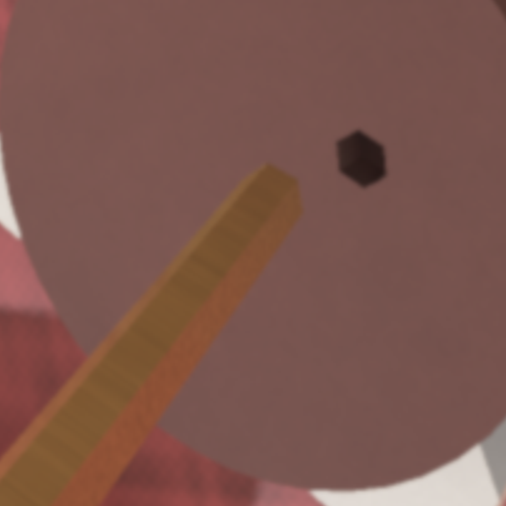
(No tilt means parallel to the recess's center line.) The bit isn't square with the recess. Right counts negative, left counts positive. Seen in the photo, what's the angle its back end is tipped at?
-8.1°

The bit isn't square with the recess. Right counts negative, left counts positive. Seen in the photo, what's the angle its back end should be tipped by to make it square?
8.1°

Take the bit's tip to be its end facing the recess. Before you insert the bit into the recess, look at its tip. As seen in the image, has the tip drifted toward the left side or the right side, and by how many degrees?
The left side, 8.1 degrees

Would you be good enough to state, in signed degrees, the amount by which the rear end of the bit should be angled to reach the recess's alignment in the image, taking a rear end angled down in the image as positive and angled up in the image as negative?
-3.6°

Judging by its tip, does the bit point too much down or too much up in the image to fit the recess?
up

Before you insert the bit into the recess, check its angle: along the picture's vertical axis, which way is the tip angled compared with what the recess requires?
Up

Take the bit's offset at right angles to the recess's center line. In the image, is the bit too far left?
No

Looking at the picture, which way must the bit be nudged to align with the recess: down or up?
Down

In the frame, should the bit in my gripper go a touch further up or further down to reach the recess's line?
down
